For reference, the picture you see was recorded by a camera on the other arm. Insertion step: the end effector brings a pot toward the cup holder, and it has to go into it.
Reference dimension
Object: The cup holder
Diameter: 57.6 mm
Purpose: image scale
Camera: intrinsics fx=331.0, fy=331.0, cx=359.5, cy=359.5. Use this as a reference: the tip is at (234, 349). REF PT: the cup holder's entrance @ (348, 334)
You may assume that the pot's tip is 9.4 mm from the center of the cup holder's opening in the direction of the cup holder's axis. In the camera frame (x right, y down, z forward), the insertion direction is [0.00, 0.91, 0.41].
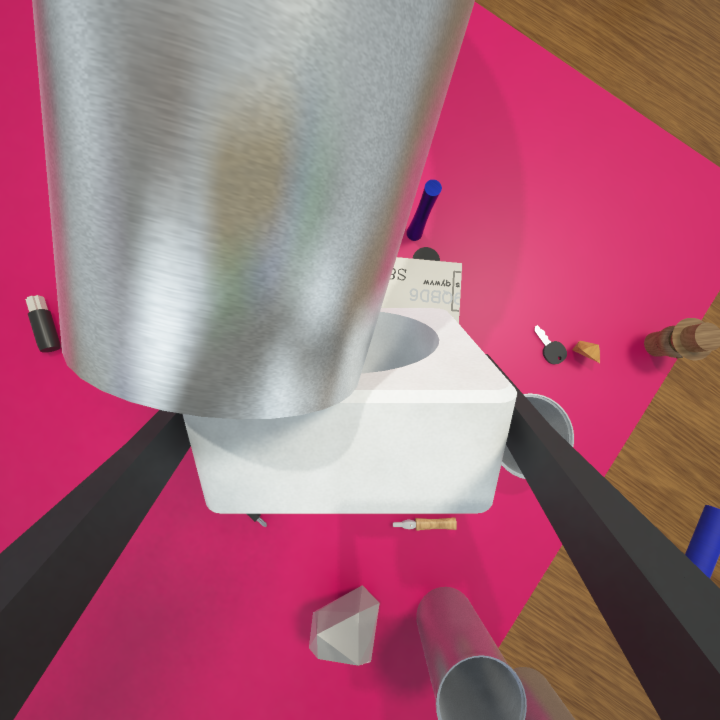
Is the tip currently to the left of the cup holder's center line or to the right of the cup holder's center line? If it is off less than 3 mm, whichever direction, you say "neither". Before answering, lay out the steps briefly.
Tip at (234, 349), cup holder at (348, 334)
Gap along the axis ≈ 9.4 mm
Pushed straight in, it lands at (241, 388)
Its miss has a component of 107.5 px to the left
Scale that way ≈ 3.7 px/mm
Offset = 107.5 / 3.7 = 29.1 mm
Answer: Left

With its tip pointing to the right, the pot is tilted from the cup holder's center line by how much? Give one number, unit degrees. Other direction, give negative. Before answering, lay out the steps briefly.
Tip at (234, 349)
50 mm back along its center line: (272, 68)
If it were straight, that would be at (182, 43)
The difference has a component of 85.5 px to the right
At about 6.66 px/mm, that's 85.5 / 6.66 = 12.8 mm
Its tail end leans asin(12.8 / 50) = 15° that way, so its tip points to the left
Answer: -15

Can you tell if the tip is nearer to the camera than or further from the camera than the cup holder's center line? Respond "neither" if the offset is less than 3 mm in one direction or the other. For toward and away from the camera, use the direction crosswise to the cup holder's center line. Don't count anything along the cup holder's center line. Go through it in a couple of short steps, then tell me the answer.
Tip at (234, 349), cup holder at (348, 334)
Gap along the axis ≈ 9.4 mm
Pushed straight in, it lands at (241, 388)
Its miss has a component of 45.2 px nearer to the camera
Scale that way ≈ 1.44 px/mm
Offset = 45.2 / 1.44 = 31.4 mm
Answer: Nearer

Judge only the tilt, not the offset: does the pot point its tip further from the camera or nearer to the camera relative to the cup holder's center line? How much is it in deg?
Nearer, 2 degrees

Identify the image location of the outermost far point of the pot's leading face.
(249, 317)

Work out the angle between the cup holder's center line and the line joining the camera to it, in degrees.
70 degrees

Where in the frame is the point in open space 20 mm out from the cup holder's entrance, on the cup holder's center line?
(347, 271)

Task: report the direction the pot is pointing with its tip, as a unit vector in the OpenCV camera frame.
[-0.25, 0.92, 0.32]
